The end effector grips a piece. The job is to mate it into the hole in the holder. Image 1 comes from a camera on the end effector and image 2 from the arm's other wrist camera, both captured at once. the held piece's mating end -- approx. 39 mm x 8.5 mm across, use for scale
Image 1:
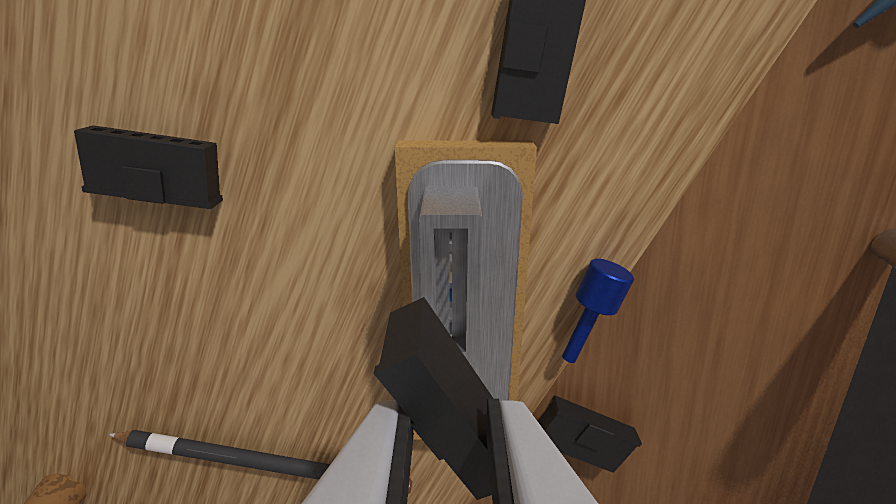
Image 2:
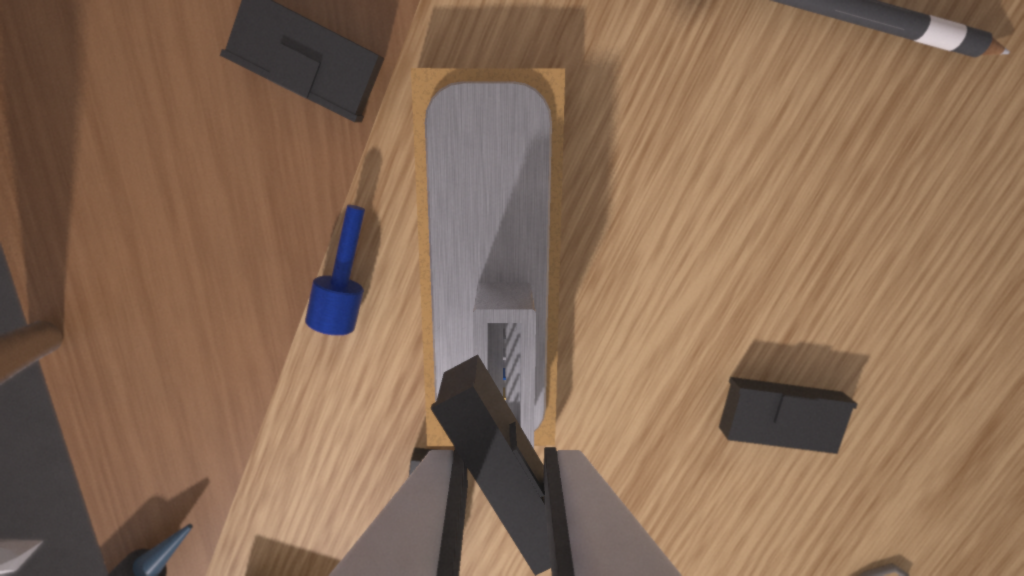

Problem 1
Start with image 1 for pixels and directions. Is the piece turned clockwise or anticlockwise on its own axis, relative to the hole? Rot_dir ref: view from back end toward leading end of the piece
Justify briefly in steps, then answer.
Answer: Across its leading end, its midline runs from [434, 372] to [467, 359]
Matched to the hole, that would run from [432, 365] to [469, 365]
So it's rolled about 29° anticlockwise
Answer: anticlockwise
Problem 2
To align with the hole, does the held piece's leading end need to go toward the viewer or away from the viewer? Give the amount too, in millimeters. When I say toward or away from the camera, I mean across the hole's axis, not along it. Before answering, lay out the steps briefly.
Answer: Image 1: leading end at [450, 365], hole at [450, 293]
Image 2: leading end at [504, 435], hole at [504, 391]
Let g be the gap along the axis, d the offset away from image 1's camera, and s the offset to the right in image 1
s ≈ 0.2 mm
In image 1 it looks 16.5 mm out along the axis: 0.49 g + 0.87 d = 16.5
In image 2 it looks 9.6 mm out along the axis: 0.45 g - 0.89 d - 0.01 s = 9.6
Solving: g = 27.8 mm, d = 3.3 mm
Answer: 3.3 mm toward
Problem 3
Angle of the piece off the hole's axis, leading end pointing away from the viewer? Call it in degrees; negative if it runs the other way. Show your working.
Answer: Leading end at [450, 365]
10 mm back along its center line: [450, 397]
If it were straight, that would be at [450, 395]
The difference has a component of 2.3 px away from the viewer
At about 3.68 px/mm, that's 2.3 / 3.68 = 0.6 mm
Its back end leans asin(0.6 / 10) = 3° that way, so its leading end points toward the viewer
Answer: -3
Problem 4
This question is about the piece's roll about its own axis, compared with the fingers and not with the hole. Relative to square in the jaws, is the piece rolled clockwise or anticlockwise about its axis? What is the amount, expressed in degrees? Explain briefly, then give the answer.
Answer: Across its leading end, its midline runs from [434, 372] to [467, 359]
Square in the fingers, that would run from [432, 365] to [469, 365]
So it's rolled about 29° anticlockwise
Answer: 29° anticlockwise
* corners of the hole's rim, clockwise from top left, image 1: [433, 228], [468, 228], [465, 351], [435, 351]
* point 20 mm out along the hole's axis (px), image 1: [450, 334]
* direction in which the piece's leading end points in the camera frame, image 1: [0.01, -0.48, 0.88]
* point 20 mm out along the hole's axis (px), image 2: [504, 429]
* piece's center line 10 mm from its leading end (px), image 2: [504, 458]
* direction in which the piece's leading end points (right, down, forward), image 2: [-0.01, -0.22, 0.98]
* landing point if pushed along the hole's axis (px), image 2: [503, 380]
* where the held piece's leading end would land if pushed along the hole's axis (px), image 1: [451, 303]
